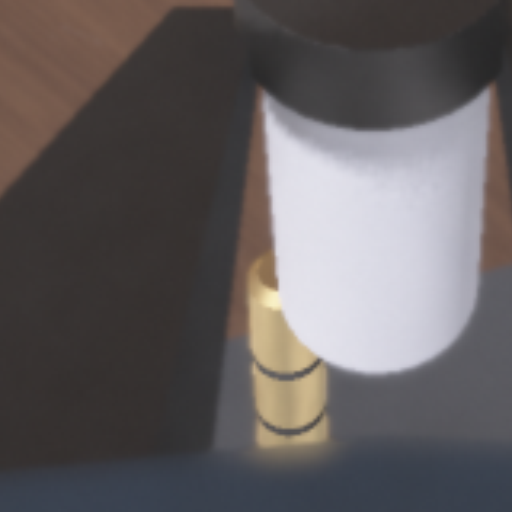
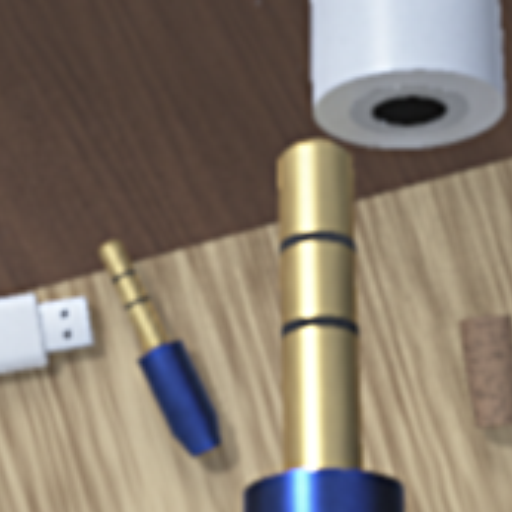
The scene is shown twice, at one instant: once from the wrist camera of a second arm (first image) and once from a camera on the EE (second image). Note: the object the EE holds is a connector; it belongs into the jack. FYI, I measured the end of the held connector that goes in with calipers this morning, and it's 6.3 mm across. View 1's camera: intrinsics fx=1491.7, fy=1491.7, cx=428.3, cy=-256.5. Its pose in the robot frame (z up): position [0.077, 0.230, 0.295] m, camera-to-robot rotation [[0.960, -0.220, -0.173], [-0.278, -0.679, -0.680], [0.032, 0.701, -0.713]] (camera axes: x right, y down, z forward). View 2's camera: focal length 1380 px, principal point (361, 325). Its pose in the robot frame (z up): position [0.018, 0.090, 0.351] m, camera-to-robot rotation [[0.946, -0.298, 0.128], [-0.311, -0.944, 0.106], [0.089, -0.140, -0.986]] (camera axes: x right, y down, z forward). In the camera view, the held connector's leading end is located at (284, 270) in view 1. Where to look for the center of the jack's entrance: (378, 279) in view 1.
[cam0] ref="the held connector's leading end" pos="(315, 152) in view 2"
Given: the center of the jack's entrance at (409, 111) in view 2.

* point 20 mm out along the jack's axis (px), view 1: (379, 408)
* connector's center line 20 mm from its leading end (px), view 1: (292, 421)
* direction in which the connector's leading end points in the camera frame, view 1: [0.01, -0.87, -0.50]
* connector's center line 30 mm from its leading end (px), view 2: (324, 491)
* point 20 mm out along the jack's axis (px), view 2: (418, 338)
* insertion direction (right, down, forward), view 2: [-0.03, -0.96, 0.26]
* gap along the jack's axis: 2.7 mm
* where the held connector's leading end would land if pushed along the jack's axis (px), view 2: (314, 123)
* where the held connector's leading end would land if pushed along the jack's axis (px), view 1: (283, 251)
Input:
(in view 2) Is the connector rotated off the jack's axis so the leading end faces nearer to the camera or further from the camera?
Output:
further
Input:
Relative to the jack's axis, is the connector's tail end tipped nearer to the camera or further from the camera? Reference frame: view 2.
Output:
nearer
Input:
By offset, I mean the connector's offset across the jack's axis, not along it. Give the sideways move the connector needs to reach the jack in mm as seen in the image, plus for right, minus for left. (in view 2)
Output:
+8.1 mm
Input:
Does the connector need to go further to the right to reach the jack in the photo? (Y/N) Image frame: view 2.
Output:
Y
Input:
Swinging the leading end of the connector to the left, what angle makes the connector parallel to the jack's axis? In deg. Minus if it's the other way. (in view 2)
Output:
-0.6
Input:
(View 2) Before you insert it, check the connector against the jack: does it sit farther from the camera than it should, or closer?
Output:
Farther
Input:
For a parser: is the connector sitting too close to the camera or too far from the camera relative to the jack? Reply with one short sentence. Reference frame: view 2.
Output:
It is too far from the camera.
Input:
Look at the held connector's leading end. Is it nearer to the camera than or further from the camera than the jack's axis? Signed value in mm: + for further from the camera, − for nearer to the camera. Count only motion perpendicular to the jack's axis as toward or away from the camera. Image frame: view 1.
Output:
3.2
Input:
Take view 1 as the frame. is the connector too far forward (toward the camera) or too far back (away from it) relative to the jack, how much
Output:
too far back, 3.2 mm
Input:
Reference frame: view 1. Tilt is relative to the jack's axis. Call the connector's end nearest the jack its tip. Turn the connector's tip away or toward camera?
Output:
toward
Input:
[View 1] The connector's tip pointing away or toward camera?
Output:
away
